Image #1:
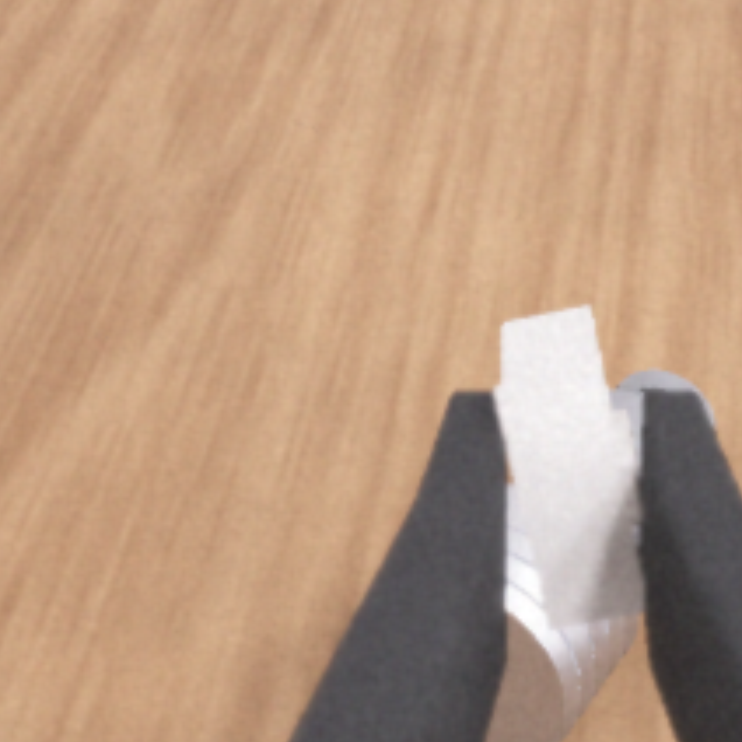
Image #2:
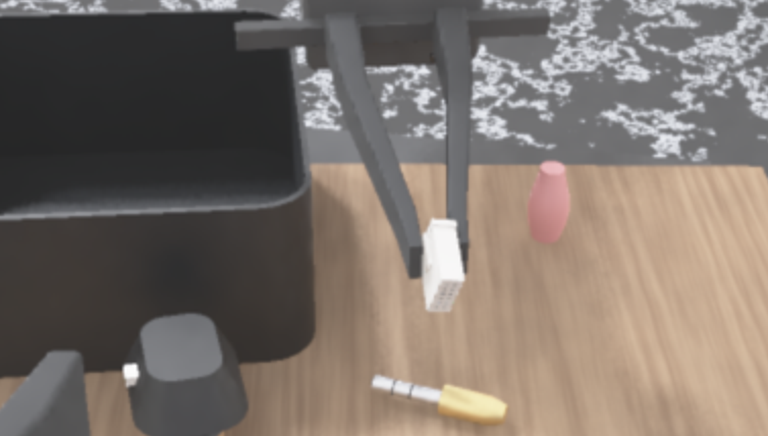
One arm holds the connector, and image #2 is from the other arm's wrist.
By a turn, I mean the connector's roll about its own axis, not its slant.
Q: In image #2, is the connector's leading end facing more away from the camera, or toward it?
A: toward
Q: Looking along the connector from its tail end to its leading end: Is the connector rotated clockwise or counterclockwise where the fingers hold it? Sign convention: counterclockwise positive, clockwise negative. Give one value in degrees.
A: +12.0
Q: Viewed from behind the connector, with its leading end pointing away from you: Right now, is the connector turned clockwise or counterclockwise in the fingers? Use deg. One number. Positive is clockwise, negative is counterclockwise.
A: -12.0
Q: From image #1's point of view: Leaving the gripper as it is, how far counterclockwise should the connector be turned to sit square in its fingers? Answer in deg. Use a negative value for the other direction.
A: -12.0
